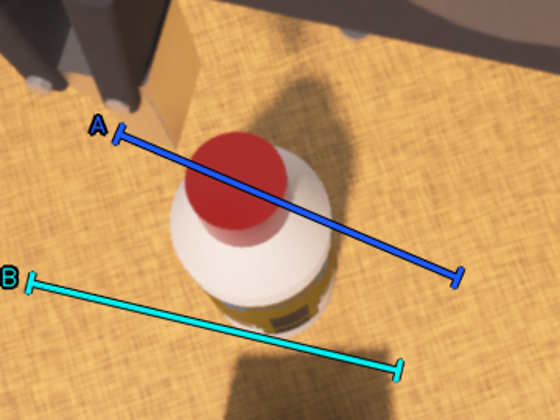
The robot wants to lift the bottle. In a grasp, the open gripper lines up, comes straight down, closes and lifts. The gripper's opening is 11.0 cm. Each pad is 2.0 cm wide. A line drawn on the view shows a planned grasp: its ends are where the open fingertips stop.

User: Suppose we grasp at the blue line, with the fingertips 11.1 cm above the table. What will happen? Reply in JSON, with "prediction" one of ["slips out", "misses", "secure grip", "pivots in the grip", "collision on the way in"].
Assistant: {"prediction": "secure grip"}
